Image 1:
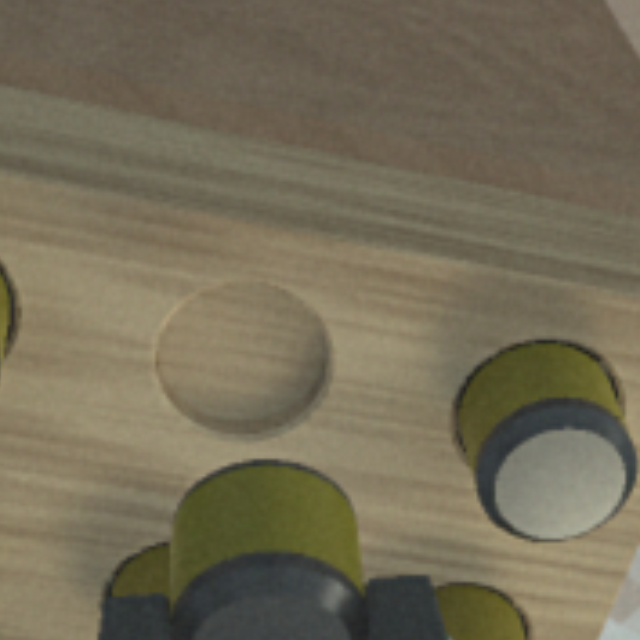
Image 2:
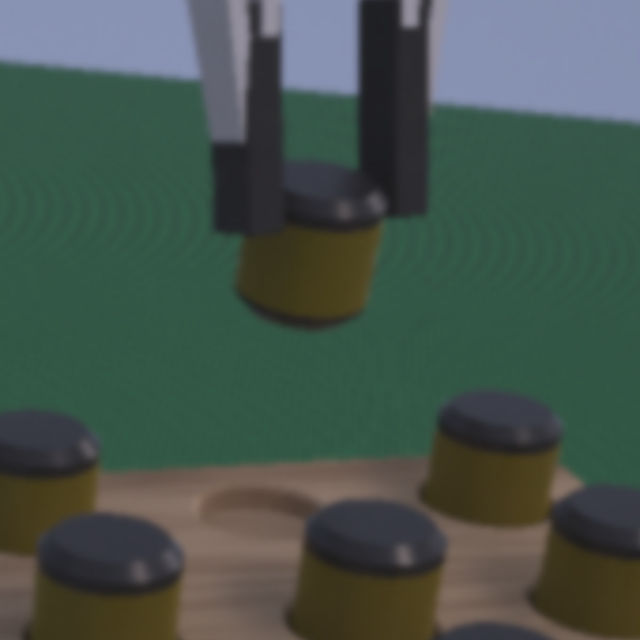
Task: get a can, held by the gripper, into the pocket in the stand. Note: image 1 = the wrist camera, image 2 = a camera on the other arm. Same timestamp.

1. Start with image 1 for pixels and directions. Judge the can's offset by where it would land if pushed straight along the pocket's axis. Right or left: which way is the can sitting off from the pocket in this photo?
right
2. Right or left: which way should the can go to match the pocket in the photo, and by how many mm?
Left, 1 mm
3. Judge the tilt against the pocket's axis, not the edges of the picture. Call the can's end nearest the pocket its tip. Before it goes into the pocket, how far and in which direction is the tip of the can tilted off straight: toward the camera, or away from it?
6° toward the camera
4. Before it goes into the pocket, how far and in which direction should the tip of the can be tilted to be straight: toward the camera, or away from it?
6° away from the camera
